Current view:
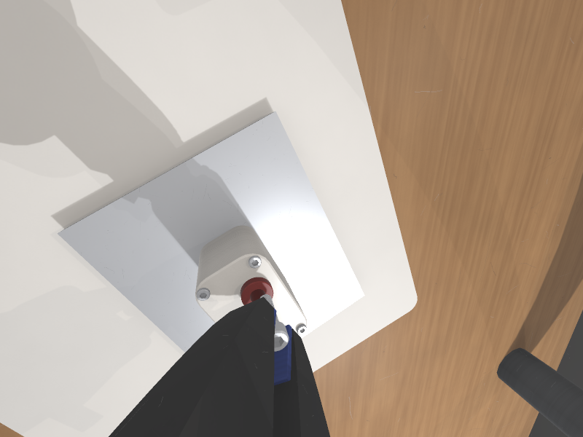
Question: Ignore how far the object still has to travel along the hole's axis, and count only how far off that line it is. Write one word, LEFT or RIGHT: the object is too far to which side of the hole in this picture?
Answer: RIGHT
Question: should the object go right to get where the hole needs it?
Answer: no
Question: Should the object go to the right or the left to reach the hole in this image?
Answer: The left
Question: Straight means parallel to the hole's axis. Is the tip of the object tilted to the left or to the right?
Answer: The tip is tilted to the right.
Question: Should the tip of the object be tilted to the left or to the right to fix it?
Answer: The tip should be tilted to the left.
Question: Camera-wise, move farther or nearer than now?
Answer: Nearer
